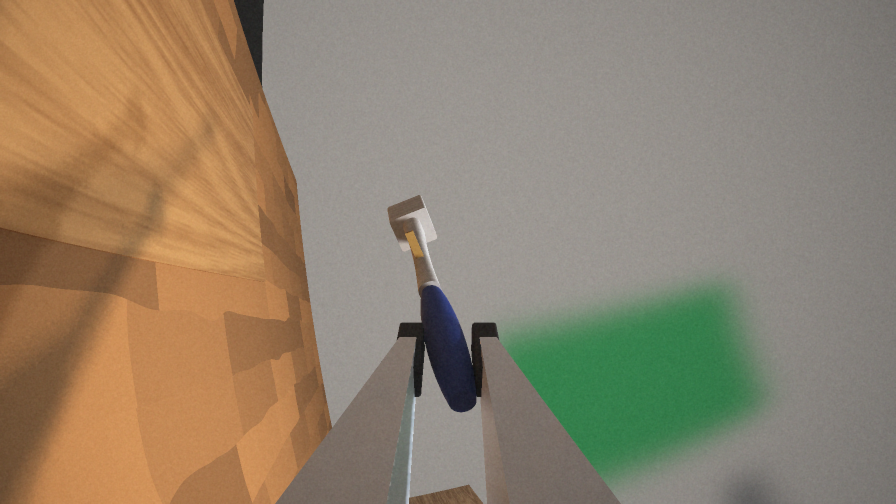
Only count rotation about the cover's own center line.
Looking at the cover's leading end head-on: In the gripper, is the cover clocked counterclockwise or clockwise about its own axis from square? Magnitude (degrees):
Clockwise, 18.2°
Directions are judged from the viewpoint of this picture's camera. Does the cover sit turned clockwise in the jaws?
No
